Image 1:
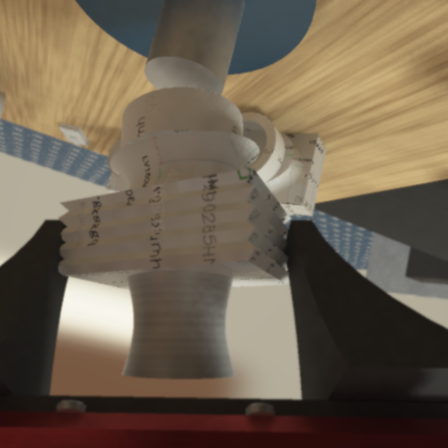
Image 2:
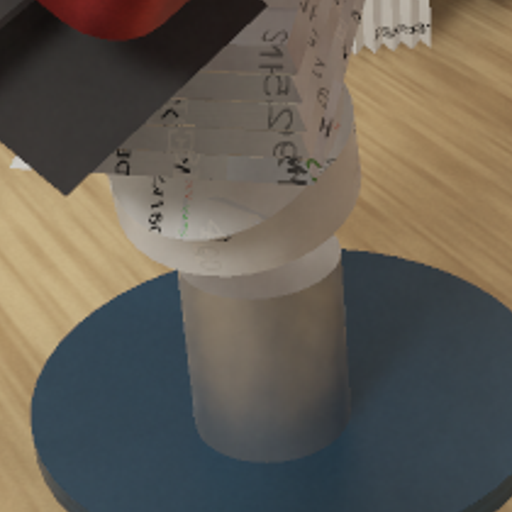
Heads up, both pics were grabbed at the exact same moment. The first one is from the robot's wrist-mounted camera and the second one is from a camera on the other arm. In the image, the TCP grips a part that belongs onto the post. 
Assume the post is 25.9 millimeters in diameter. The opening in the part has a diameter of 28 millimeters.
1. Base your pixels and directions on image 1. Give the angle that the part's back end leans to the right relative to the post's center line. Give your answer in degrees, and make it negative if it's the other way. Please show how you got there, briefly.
Leading end at (182, 123)
50 mm back along its center line: (180, 280)
If it were straight, that would be at (141, 277)
The difference has a component of 36.4 px to the right
At about 3.41 px/mm, that's 36.4 / 3.41 = 10.7 mm
Its back end leans asin(10.7 / 50) = 12° that way, so its leading end points to the left
Answer: 12

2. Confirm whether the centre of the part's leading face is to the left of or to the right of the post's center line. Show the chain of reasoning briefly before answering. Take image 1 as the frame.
Leading end at (182, 123), post at (183, 81)
Gap along the axis ≈ 13.6 mm
Pushed straight on, it lands at (192, 84)
Its miss has a component of 9.4 px to the right
Scale that way ≈ 3.13 px/mm
Offset = 9.4 / 3.13 = 3.0 mm
Answer: Right

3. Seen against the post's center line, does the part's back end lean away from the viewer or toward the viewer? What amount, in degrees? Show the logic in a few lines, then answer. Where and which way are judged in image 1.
If it were straight, the part would be seen about 67° from end-on
It's seen about 59° from end-on
Its back end leans 67 - 59 = 8° toward the viewer, so its leading end points away from the viewer
Answer: 8 degrees toward
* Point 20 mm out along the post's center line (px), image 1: (168, 139)
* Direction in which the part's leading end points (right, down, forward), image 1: [0.01, -0.97, 0.25]
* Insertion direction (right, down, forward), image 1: [0.24, -0.96, 0.13]
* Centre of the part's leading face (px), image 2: (237, 186)
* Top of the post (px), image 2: (258, 254)
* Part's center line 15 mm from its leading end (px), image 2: (223, 113)
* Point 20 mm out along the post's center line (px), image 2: (248, 141)
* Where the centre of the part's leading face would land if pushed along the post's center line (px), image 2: (244, 262)

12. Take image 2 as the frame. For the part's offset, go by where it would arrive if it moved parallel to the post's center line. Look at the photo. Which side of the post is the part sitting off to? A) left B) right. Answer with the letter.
A

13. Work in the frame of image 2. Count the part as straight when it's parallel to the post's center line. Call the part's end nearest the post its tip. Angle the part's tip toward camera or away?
toward

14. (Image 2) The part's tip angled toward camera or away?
away
